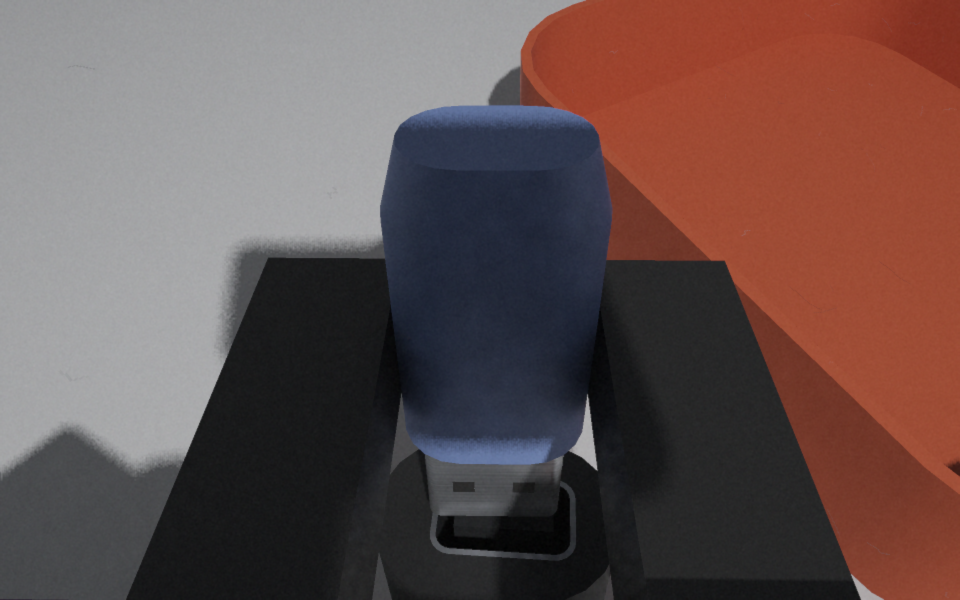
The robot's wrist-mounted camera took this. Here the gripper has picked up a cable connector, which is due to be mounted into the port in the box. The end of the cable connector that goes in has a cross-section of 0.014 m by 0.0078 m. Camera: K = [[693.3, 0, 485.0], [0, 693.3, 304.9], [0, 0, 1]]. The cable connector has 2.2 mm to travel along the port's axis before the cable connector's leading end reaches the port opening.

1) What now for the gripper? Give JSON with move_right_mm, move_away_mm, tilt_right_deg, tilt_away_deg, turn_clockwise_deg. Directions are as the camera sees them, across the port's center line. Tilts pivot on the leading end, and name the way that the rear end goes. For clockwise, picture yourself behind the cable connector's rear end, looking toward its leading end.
{"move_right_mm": 1.1, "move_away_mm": -2.4, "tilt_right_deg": -1, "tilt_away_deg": -3, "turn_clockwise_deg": 3}

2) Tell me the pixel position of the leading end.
(493, 486)

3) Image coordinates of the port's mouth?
(503, 515)

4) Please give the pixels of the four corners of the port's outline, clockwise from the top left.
(443, 478), (569, 485), (570, 556), (433, 547)

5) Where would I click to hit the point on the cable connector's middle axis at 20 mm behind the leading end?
(494, 362)

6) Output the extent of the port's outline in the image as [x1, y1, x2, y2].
[433, 478, 570, 556]

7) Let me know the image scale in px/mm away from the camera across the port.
8.1

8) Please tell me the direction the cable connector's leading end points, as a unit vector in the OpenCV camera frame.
[0.00, 0.75, 0.66]

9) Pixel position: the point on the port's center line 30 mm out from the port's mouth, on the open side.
(504, 332)

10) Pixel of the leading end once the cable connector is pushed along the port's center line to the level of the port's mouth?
(493, 496)

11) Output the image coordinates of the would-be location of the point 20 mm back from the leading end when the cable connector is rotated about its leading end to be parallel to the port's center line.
(491, 372)
